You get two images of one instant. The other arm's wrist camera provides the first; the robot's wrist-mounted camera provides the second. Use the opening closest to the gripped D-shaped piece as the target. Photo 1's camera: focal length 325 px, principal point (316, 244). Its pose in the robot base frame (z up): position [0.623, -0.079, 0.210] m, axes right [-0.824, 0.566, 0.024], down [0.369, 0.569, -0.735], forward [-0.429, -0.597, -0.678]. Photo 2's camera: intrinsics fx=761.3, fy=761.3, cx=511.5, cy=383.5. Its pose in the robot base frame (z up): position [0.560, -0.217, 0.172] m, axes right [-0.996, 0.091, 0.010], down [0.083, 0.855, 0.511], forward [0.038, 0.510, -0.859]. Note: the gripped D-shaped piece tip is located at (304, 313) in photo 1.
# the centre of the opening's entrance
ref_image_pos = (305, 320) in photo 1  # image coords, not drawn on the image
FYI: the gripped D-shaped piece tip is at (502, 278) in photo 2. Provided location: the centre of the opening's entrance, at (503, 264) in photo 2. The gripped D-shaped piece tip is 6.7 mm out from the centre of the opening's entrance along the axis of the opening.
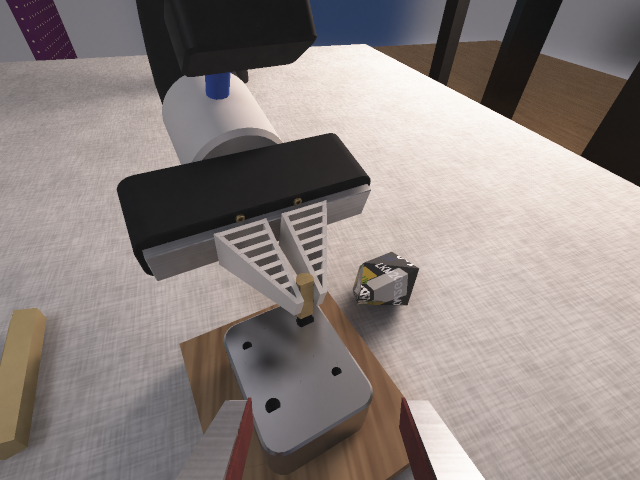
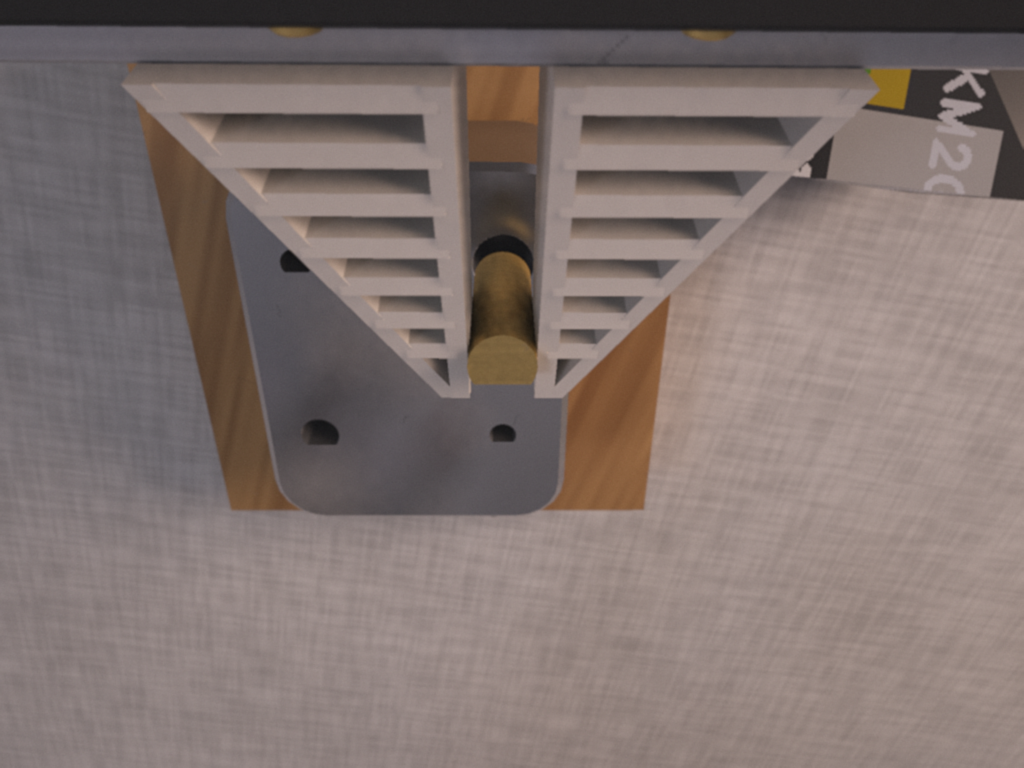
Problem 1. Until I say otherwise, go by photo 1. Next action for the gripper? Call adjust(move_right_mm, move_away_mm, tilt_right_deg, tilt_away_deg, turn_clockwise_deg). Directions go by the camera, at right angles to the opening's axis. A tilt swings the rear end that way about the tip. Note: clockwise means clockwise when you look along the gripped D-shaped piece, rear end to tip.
adjust(0.2, -0.1, 0, 0, 0)
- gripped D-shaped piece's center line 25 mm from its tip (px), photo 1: (304, 284)
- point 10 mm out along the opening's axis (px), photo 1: (305, 309)
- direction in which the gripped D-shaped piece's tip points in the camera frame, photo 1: [-0.03, 0.73, 0.68]
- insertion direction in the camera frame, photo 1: [-0.02, 0.73, 0.68]
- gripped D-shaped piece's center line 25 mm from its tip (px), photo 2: (502, 353)
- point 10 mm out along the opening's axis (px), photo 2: (503, 288)
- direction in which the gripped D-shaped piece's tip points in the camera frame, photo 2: [-0.01, -0.51, 0.86]
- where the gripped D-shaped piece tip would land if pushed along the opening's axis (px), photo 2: (502, 263)
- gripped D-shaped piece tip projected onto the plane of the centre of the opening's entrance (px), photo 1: (304, 319)
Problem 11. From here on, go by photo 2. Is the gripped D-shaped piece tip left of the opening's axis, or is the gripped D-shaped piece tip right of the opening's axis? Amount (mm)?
0 mm
